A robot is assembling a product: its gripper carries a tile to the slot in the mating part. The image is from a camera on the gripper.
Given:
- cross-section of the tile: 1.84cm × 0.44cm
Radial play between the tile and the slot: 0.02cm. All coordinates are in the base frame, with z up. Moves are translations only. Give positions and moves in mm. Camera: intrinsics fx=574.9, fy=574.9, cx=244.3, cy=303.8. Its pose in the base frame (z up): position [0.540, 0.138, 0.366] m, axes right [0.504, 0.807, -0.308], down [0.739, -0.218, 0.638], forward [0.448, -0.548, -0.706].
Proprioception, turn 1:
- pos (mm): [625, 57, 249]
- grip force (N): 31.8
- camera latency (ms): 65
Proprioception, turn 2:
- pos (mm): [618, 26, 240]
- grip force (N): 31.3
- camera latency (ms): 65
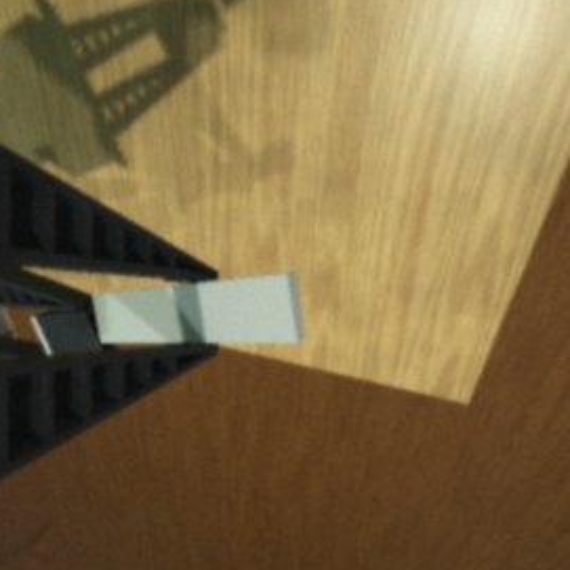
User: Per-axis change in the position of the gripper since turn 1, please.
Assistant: [-7, -31, -9]
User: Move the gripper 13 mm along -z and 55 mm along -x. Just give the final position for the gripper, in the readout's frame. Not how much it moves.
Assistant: [563, 26, 227]
